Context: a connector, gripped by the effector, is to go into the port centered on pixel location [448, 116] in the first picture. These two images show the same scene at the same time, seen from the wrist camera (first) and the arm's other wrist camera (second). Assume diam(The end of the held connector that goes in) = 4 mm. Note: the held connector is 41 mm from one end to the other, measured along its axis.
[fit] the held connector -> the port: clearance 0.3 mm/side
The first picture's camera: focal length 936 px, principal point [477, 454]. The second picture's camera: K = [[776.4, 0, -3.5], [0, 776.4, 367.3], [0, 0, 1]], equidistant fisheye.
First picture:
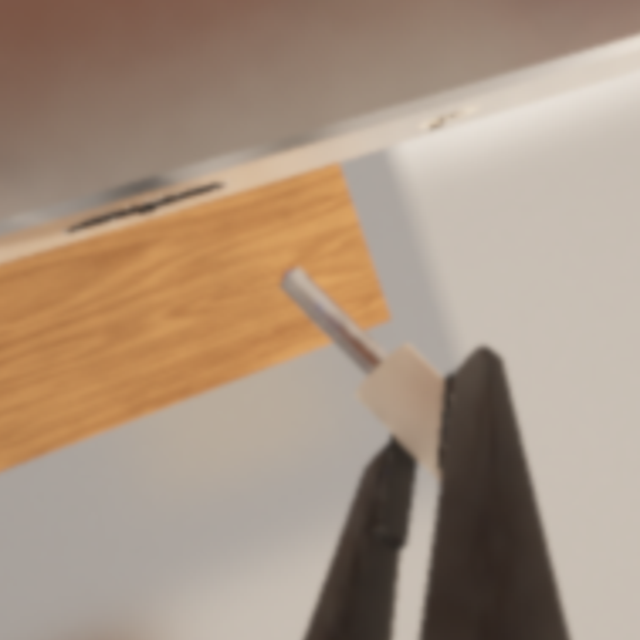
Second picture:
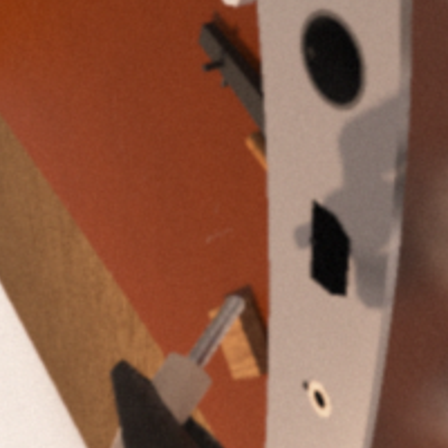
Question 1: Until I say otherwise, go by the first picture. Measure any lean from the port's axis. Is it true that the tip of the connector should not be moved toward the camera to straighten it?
No

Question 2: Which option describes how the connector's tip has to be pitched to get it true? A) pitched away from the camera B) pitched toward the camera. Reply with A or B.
B

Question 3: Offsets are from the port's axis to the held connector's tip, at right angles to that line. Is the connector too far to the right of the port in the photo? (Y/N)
N

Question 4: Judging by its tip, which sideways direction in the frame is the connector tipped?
Left

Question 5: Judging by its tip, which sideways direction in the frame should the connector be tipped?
Right

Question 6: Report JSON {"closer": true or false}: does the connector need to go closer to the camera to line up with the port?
{"closer": true}
